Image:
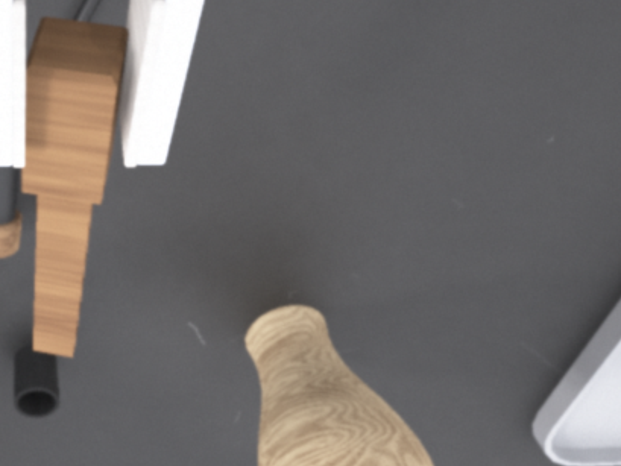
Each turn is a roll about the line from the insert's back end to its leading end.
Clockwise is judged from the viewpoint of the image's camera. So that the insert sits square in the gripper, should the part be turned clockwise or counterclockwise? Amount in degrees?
Counterclockwise, 13°
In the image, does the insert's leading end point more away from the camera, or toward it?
Away
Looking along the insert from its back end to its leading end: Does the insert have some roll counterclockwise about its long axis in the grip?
No
